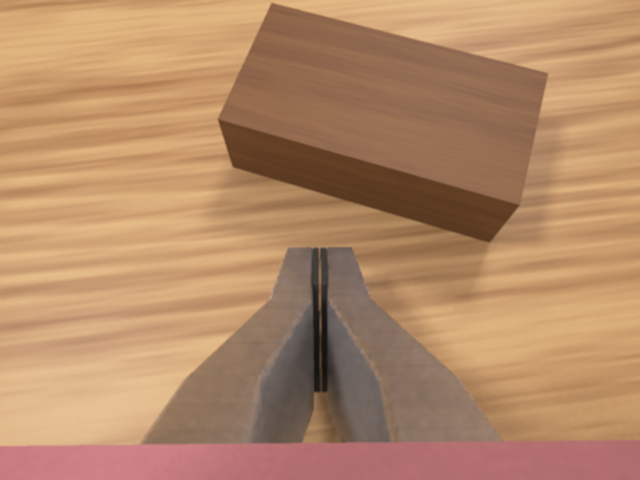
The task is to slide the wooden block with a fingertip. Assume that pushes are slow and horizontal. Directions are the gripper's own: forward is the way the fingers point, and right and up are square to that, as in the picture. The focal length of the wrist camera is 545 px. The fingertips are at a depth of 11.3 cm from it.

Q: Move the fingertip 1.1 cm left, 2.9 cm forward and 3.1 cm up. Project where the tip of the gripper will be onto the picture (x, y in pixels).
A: (271, 123)

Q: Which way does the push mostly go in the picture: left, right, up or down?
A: up

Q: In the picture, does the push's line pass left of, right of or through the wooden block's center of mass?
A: Left of it

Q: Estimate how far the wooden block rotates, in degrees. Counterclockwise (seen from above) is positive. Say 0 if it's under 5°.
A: -26
